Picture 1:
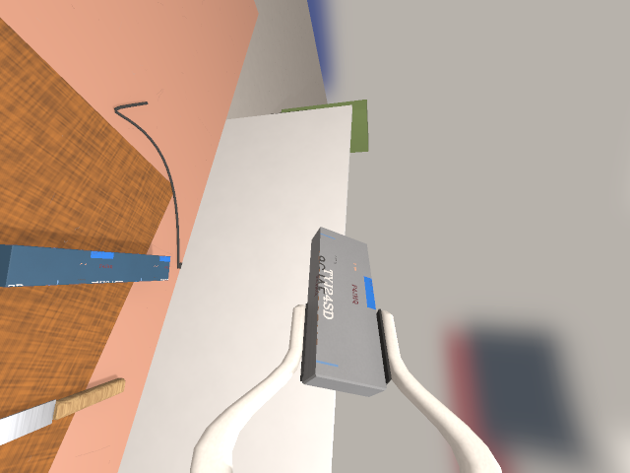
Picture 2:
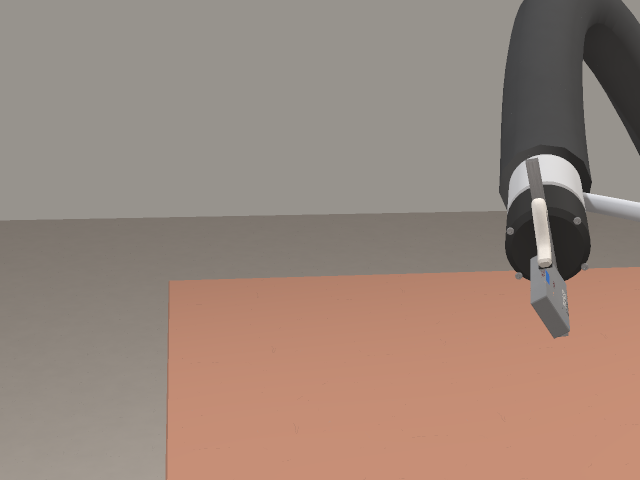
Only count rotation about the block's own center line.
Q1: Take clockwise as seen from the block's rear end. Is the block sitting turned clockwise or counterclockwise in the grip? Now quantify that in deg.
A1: 21° clockwise

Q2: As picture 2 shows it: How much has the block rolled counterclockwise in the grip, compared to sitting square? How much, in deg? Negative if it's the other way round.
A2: 21

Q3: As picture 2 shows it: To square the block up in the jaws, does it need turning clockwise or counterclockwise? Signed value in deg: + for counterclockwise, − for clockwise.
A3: -21
